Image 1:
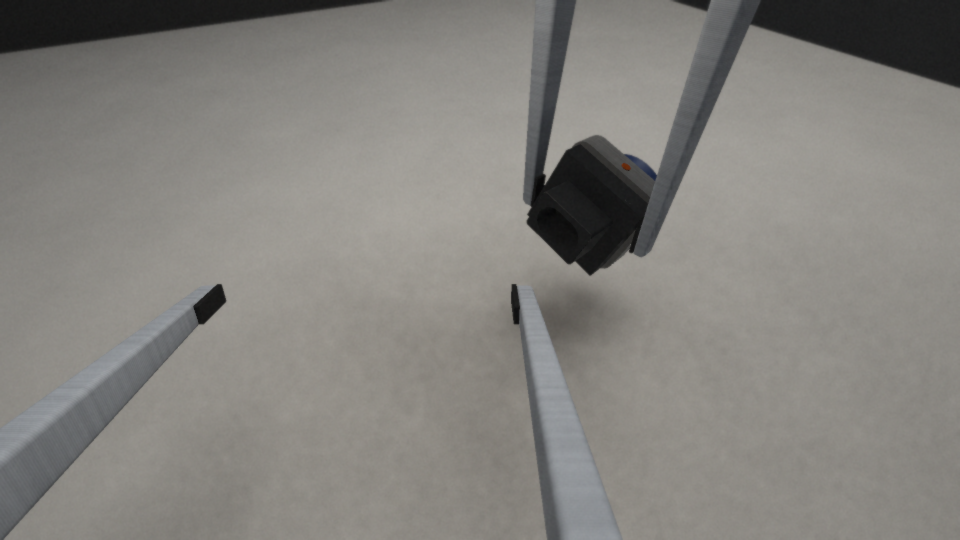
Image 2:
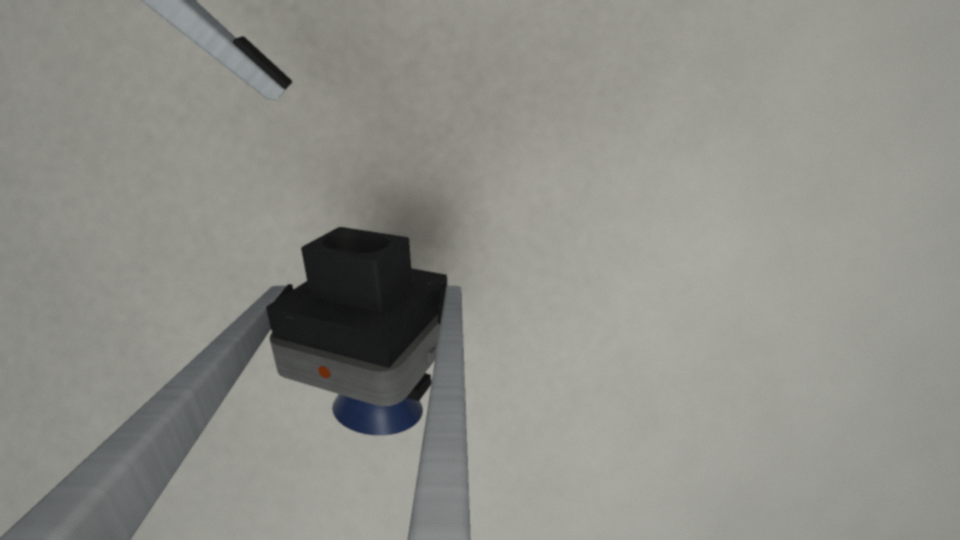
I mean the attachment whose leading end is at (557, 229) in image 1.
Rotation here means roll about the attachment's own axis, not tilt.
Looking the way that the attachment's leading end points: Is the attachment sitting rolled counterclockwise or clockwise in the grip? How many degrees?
Counterclockwise, 21°
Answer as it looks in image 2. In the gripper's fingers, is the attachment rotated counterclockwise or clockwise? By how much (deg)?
Clockwise, 21°
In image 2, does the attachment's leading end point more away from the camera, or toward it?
Toward
